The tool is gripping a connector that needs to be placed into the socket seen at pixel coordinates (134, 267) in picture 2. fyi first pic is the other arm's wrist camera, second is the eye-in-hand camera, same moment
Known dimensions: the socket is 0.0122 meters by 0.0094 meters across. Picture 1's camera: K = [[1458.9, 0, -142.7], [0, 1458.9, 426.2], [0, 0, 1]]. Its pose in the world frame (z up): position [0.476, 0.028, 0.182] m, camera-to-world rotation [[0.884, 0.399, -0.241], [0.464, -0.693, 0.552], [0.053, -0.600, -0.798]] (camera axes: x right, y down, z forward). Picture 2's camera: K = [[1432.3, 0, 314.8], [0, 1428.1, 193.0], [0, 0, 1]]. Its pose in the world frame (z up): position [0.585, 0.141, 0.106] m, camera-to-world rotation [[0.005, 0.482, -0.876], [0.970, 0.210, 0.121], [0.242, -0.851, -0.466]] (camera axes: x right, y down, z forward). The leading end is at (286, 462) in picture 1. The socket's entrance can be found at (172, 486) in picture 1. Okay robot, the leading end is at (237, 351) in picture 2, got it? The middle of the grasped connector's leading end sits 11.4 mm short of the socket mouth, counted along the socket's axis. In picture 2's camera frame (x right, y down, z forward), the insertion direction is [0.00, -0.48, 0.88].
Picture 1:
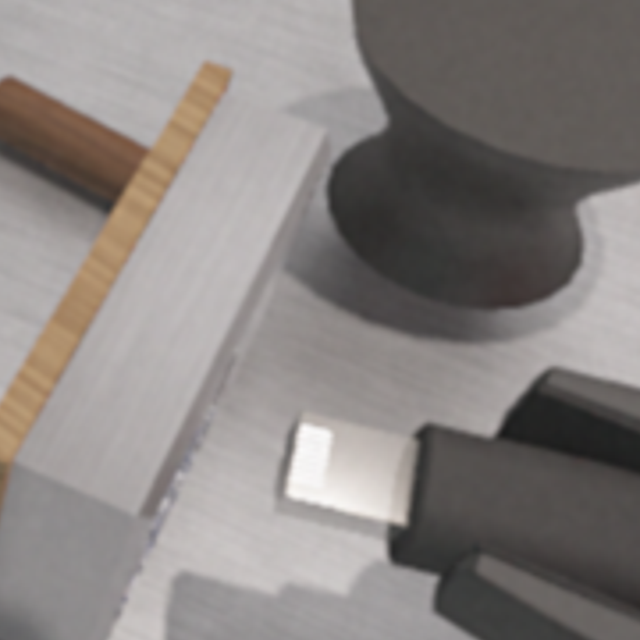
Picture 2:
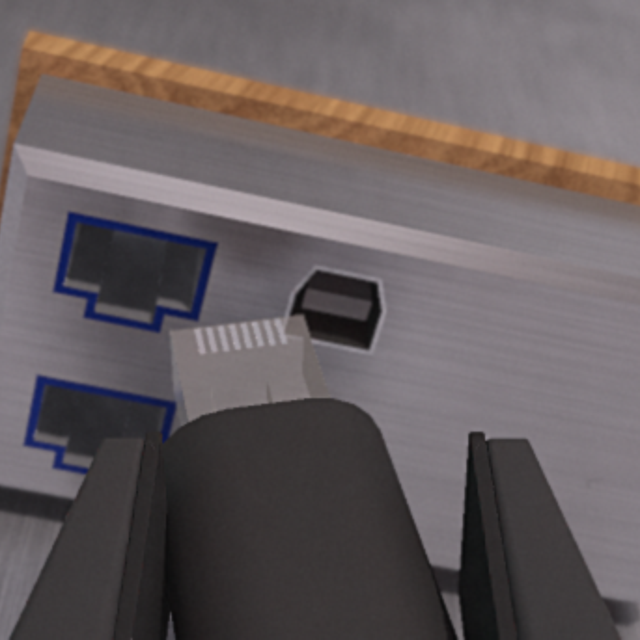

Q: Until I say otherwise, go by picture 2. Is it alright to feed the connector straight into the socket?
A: Not yet. Swing the connector's back end 12 degrees to the left, pivoting on its leading end. Roll it 14 degrees clockwise, as seen from its back end. Move the connector 10.2 mm to the left. Then slide it straight in.
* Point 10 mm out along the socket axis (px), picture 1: (248, 519)
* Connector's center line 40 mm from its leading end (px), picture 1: (609, 543)
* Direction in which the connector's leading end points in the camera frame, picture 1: [-0.96, -0.25, 0.12]
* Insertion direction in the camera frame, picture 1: [-0.88, -0.40, 0.24]
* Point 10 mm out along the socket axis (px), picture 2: (122, 327)
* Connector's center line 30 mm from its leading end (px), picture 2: (305, 609)
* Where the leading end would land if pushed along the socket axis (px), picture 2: (242, 281)
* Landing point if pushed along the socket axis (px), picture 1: (201, 426)
